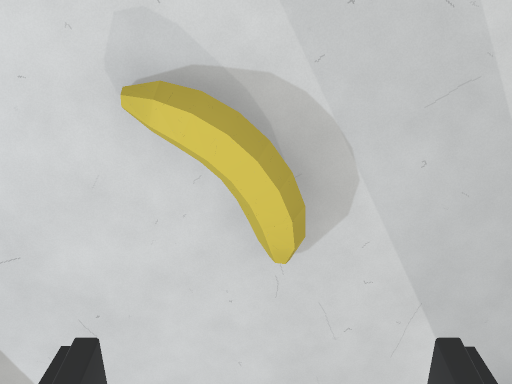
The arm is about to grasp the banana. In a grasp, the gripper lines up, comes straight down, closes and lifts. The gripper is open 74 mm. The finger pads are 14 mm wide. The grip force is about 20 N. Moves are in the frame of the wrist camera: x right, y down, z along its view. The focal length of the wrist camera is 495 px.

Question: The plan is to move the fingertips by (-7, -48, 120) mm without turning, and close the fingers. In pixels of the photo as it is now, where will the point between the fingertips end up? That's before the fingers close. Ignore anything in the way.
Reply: (245, 172)

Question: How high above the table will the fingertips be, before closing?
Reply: 23 mm

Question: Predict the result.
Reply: It slips out of the fingers as they lift.

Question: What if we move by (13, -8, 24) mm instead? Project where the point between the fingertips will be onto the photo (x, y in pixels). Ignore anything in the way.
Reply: (310, 304)

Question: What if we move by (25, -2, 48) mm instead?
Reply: (341, 308)

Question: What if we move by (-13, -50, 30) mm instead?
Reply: (219, 155)

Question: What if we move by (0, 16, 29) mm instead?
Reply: (264, 383)

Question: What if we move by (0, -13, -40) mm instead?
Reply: (272, 368)
